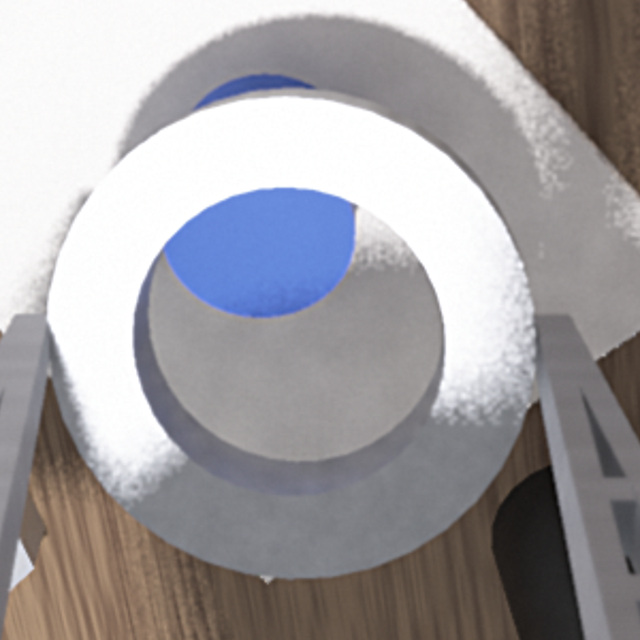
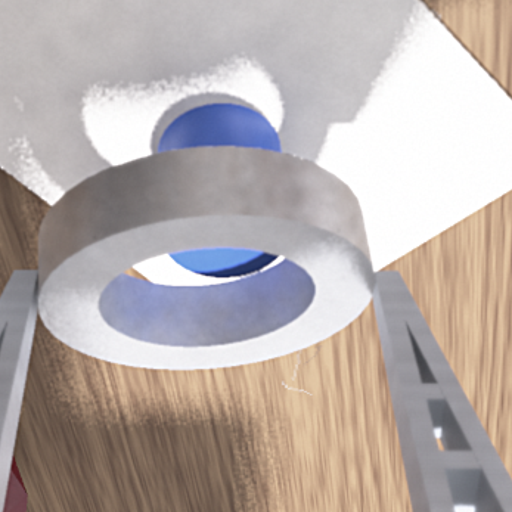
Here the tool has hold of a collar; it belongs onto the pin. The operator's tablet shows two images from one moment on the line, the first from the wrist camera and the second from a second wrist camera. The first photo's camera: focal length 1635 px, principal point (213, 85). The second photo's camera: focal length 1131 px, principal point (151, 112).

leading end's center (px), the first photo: (295, 316)
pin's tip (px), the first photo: (257, 233)
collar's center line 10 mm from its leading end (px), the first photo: (287, 341)
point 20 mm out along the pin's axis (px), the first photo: (245, 333)
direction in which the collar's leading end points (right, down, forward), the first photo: [0.12, -0.10, 0.99]
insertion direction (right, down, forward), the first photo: [0.08, -0.39, 0.92]
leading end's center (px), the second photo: (200, 236)
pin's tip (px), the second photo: (226, 231)
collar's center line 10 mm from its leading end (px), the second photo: (206, 298)
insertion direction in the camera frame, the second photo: [-0.01, -0.60, 0.80]
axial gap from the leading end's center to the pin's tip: 7.0 mm
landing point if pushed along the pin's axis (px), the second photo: (198, 203)
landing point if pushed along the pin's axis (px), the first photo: (297, 282)
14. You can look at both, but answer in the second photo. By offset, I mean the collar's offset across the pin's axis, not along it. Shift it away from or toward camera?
Away
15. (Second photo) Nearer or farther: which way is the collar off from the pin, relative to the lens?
Nearer
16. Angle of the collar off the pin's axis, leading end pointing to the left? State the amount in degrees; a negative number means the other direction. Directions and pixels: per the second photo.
1.2
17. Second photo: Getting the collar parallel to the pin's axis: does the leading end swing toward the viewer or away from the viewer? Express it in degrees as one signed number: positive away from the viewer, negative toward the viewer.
17.3
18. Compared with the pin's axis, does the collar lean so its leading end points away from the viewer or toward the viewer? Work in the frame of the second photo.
toward
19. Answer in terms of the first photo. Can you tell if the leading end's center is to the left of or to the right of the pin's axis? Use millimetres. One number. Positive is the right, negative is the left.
4.7
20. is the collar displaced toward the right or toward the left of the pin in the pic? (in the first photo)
toward the right
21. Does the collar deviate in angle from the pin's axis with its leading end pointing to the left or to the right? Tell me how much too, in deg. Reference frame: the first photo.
3.8° right
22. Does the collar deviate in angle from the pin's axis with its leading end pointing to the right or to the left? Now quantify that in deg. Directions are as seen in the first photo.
3.8° right
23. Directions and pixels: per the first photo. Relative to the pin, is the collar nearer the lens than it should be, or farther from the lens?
Farther
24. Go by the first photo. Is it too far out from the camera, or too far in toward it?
Too far out from the camera, 5.3 mm.
